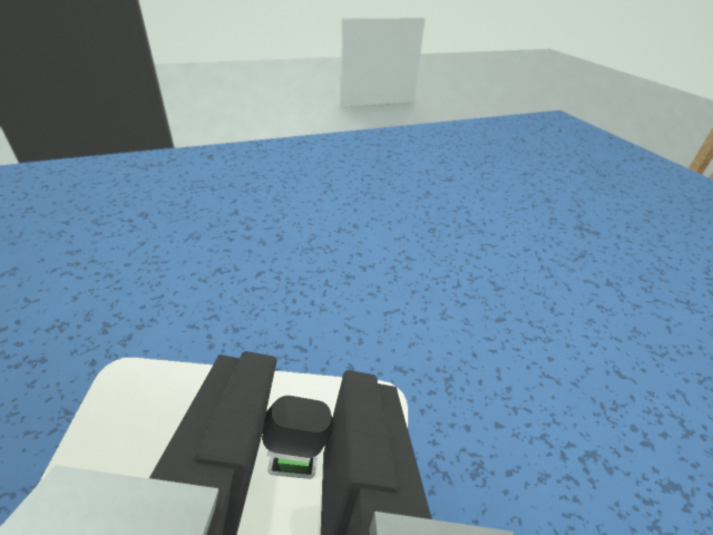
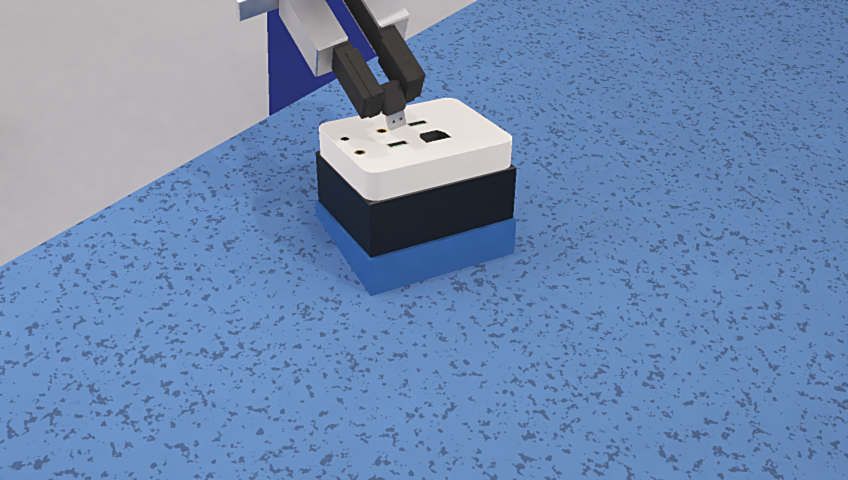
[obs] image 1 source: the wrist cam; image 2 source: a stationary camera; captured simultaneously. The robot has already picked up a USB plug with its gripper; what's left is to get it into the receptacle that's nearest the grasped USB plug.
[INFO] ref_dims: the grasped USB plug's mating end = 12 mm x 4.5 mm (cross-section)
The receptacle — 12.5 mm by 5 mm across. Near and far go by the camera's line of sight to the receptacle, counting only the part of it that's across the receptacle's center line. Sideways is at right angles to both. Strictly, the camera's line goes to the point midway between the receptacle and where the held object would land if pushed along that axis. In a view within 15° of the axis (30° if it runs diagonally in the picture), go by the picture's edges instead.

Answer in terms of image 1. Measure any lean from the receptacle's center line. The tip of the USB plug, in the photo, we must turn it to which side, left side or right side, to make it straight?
right
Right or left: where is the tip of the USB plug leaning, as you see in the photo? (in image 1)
left
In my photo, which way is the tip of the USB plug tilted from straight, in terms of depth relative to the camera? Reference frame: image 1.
Away from the camera
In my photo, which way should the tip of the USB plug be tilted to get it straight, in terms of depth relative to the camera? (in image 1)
Toward the camera
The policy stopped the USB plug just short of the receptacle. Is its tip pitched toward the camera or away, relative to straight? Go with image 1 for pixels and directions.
Its tip is pitched away from the camera.
